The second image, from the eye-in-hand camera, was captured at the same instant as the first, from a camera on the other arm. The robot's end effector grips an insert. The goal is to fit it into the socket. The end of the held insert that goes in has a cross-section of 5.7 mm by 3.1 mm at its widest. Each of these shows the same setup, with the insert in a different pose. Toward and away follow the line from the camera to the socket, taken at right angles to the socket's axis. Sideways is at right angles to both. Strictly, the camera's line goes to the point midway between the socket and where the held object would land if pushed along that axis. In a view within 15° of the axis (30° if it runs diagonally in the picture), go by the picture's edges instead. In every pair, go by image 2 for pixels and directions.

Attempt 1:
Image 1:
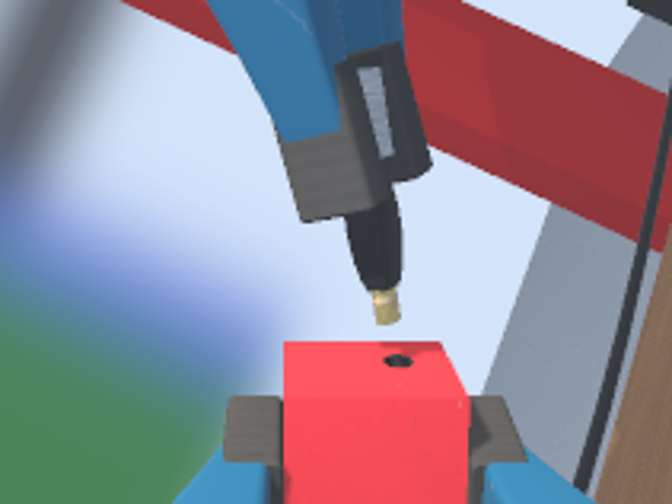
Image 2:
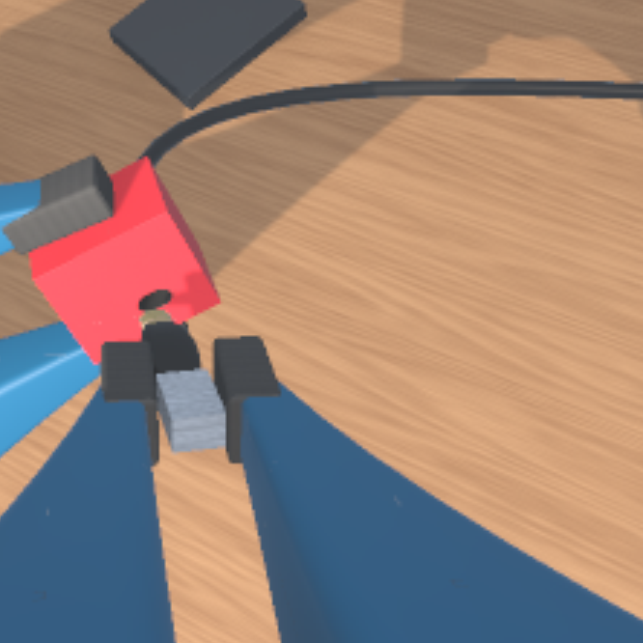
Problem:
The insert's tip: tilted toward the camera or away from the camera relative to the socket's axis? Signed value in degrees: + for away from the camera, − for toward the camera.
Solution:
10

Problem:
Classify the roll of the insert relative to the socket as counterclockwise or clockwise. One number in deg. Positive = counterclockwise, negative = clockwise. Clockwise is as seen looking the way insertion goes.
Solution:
-26
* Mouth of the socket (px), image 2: (154, 300)
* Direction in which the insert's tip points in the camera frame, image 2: [-0.11, -0.38, 0.92]
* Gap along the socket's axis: 5.9 mm

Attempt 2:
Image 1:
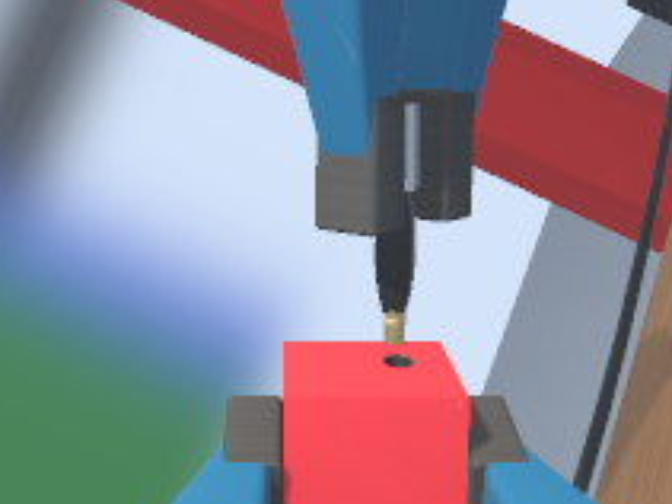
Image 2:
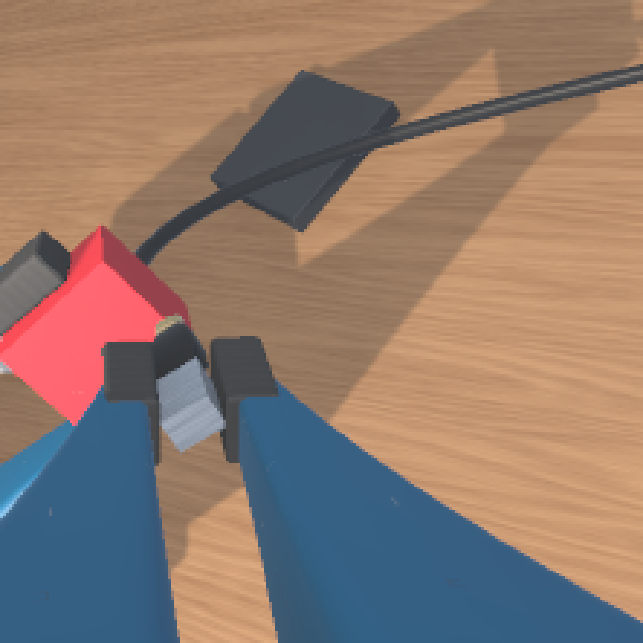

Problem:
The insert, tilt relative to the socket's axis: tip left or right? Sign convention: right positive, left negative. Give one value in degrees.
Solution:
-2

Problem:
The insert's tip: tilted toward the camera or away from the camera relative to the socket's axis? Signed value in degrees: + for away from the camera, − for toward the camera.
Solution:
1

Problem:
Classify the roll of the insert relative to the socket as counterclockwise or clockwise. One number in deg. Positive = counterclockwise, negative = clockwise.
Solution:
-12
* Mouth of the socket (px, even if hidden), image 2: (125, 358)
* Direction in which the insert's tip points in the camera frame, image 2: [-0.02, -0.30, 0.95]
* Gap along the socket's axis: 0.2 mm

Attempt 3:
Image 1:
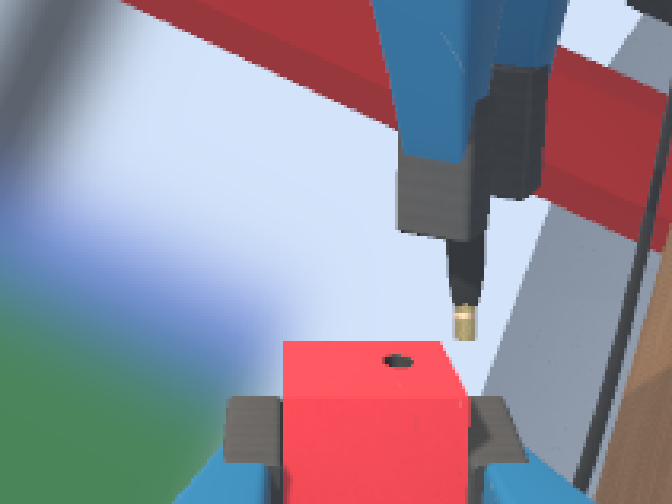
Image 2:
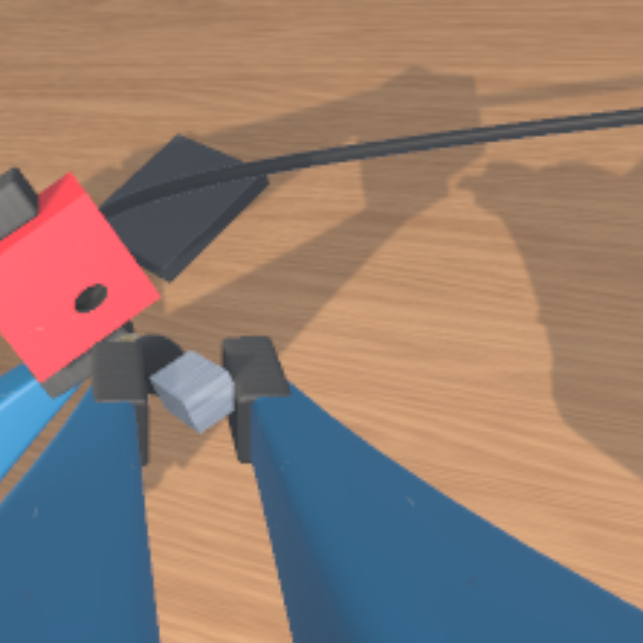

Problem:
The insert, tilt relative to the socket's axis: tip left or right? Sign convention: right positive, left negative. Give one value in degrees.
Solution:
-12

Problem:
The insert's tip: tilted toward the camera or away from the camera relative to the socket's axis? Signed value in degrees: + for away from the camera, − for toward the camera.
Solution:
1

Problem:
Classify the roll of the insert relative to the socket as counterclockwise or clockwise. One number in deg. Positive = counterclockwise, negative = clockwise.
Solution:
-8
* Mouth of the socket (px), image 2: (90, 298)
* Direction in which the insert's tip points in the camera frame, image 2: [-0.32, -0.12, 0.94]
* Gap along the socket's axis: 3.1 mm

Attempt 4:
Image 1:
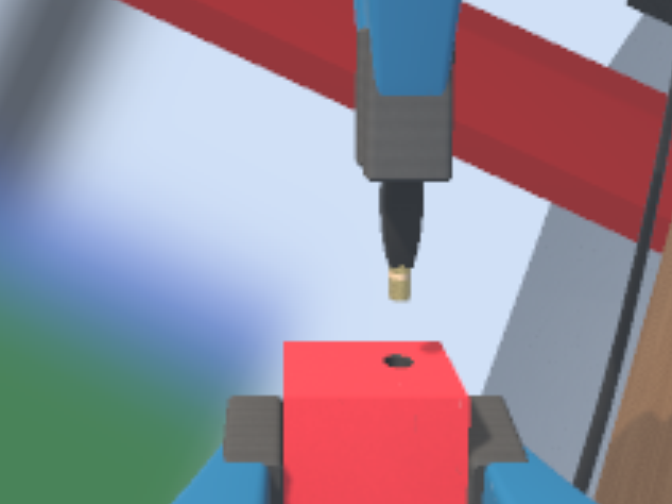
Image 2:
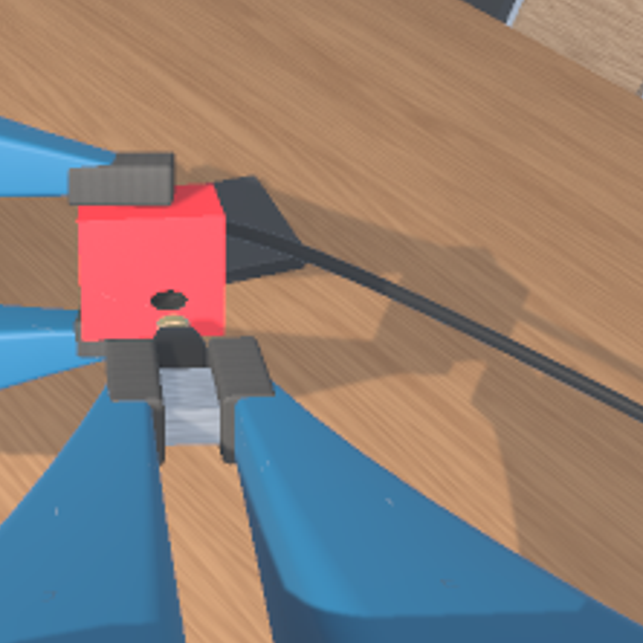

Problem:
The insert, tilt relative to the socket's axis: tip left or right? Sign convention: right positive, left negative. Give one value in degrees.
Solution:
0

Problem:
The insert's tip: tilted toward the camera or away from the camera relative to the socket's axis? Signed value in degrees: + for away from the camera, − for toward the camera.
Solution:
0

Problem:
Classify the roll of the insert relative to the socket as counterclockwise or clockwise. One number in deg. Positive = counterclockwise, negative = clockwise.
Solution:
0
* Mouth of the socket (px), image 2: (168, 300)
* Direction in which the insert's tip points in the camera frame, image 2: [0.01, -0.33, 0.95]
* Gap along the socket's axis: 9.3 mm

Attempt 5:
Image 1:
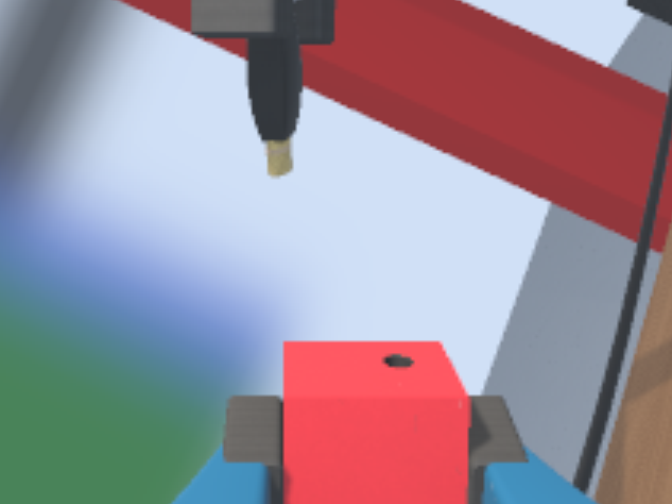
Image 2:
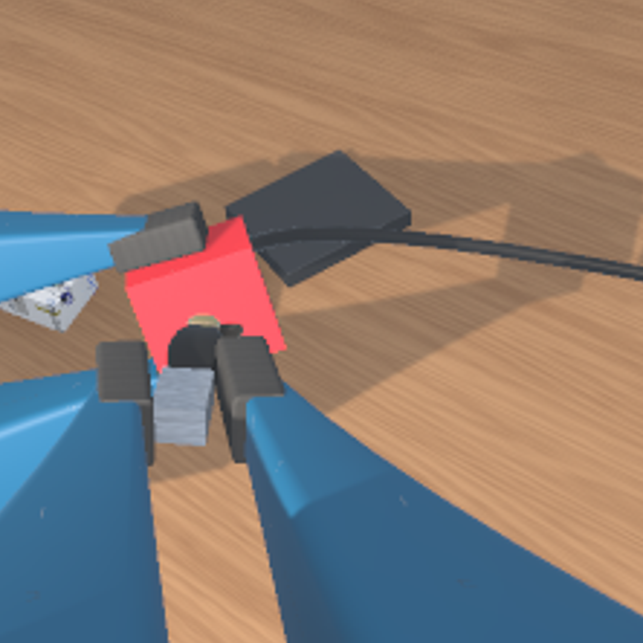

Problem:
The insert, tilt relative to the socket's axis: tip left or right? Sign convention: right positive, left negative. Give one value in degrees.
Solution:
10

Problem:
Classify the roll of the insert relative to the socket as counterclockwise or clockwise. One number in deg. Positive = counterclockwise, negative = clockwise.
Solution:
-18
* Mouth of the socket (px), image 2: (227, 333)
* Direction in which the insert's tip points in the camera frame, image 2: [0.22, -0.33, 0.92]
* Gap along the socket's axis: 27.4 mm
